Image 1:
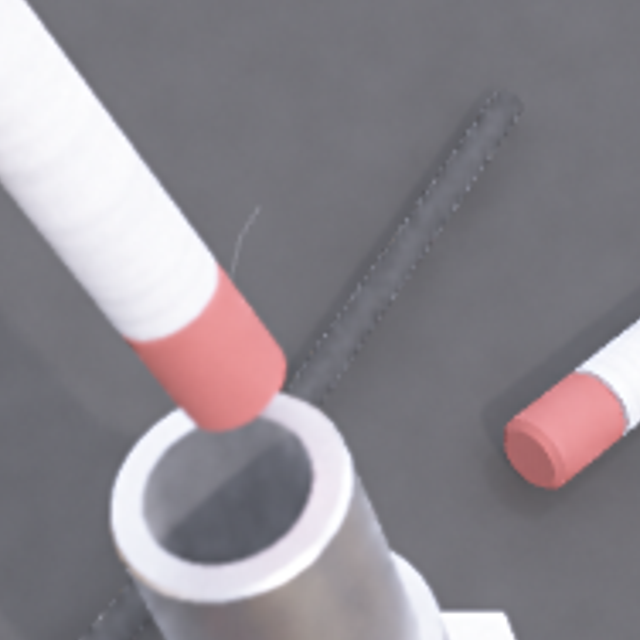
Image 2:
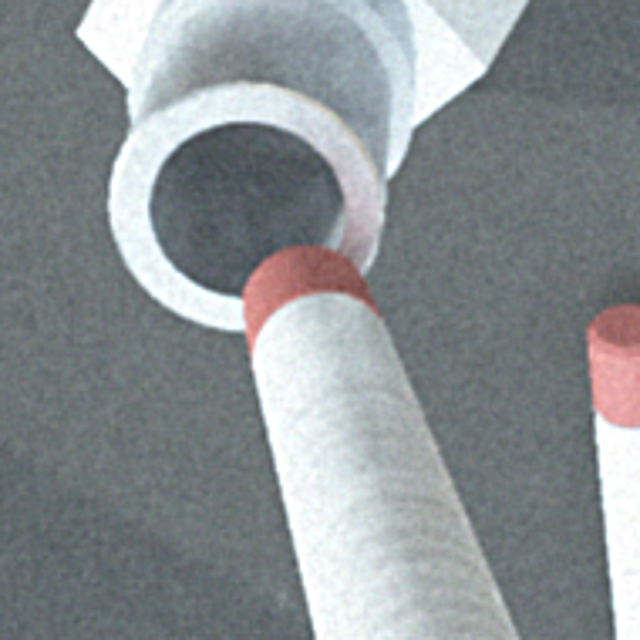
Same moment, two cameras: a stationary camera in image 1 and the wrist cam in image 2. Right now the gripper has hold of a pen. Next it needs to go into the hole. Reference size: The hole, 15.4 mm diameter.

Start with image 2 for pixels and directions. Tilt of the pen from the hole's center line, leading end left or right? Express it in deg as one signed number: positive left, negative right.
8
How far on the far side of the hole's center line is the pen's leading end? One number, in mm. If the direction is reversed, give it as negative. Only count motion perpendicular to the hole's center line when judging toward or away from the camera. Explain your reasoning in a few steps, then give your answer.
Image 2: leading end at (305, 301), hole at (247, 211)
Image 1: leading end at (238, 390), hole at (226, 488)
Let g be the gap along the axis, d the offset away from image 2's camera, and s the offset to the right in image 2
s ≈ 5.7 mm
In image 2 it looks 6.1 mm out along the axis: 0.39 g + 0.92 d - 0.04 s = 6.1
In image 1 it looks 7.0 mm out along the axis: 0.63 g + 0.1 d + 0.77 s = 7.0
Solving: g = 3.3 mm, d = 5.5 mm
=> 5.5
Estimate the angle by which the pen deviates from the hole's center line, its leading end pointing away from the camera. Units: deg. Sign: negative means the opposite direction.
8
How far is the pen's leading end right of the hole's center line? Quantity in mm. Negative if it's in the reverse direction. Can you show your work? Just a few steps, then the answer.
Leading end at (305, 301), hole at (247, 211)
Gap along the axis ≈ 3.3 mm
Pushed straight in, it lands at (307, 285)
Its miss has a component of 72.6 px right
Scale that way ≈ 12.69 px/mm
Offset = 72.6 / 12.69 = 5.7 mm
=> 5.7
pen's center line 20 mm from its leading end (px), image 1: (126, 242)
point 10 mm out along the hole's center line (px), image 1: (192, 417)
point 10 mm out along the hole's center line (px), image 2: (236, 262)
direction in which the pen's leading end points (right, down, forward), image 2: [-0.29, -0.23, 0.93]
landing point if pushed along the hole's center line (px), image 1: (249, 412)
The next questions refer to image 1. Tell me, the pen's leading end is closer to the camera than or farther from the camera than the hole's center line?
farther
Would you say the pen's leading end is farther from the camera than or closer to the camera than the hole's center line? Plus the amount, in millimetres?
6.4 mm farther
